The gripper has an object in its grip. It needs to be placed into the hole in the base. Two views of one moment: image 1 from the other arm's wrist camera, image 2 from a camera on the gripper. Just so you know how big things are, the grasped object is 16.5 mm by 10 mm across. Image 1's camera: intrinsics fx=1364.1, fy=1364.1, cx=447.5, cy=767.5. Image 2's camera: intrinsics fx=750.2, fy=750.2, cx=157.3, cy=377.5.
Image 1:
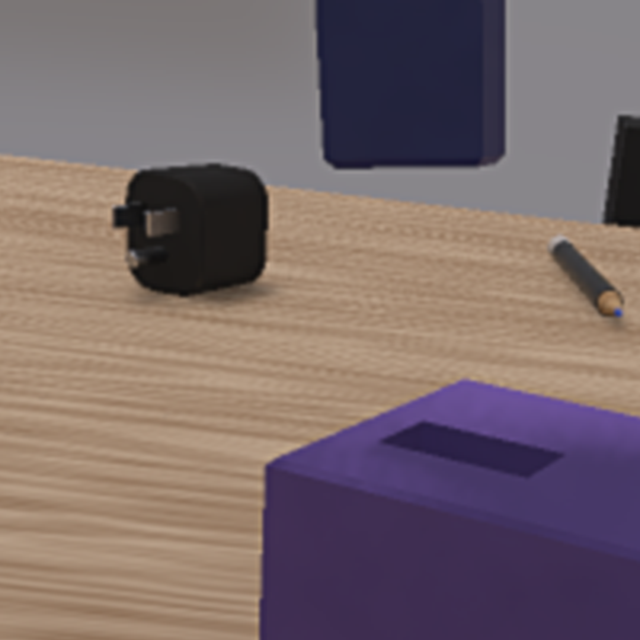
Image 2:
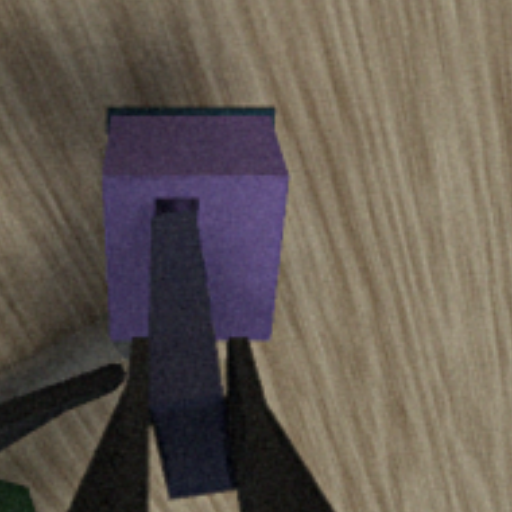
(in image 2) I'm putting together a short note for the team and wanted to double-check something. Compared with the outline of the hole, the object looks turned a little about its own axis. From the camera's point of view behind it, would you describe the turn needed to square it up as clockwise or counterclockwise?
Clockwise
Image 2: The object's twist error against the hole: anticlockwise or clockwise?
The twist error is anticlockwise.
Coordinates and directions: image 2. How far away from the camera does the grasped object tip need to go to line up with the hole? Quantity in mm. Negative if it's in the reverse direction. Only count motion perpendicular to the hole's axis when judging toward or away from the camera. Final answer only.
9.7
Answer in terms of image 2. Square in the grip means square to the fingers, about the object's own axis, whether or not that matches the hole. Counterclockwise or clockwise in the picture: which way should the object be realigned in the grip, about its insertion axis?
clockwise
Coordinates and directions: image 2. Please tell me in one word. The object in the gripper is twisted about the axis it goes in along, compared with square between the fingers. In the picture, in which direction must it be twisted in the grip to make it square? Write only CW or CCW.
CW
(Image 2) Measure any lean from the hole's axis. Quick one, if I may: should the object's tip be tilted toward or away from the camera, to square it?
Toward
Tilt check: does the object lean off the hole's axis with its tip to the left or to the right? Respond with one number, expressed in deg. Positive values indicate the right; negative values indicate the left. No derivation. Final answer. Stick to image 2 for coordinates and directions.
-1
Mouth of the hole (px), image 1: (472, 448)
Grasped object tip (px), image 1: (416, 166)
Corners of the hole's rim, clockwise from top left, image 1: (376, 441), (423, 420), (566, 454), (527, 478)
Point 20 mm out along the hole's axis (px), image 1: (494, 256)
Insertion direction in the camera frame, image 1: [-0.10, 0.87, 0.49]
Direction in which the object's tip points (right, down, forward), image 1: [0.02, 0.90, 0.43]
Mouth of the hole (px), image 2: (176, 229)
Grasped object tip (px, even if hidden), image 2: (179, 246)
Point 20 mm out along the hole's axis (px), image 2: (177, 267)
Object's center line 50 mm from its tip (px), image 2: (187, 350)
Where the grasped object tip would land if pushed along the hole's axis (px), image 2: (177, 195)
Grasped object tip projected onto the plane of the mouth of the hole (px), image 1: (394, 429)
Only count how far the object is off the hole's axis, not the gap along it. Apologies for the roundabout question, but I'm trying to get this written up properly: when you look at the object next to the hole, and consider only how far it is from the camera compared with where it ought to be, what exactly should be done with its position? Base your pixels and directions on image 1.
Move it closer to the camera
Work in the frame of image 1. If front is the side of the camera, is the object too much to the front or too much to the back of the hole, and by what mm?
Too much to the back, 4.2 mm.
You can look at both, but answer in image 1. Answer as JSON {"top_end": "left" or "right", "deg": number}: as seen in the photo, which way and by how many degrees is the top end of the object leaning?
{"top_end": "left", "deg": 7}
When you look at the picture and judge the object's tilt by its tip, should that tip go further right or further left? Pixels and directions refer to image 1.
The tip should go further left.
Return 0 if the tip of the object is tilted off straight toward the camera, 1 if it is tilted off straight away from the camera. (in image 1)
0
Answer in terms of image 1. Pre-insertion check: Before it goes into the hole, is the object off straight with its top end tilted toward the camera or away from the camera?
Its top end is tilted 4° away from the camera.
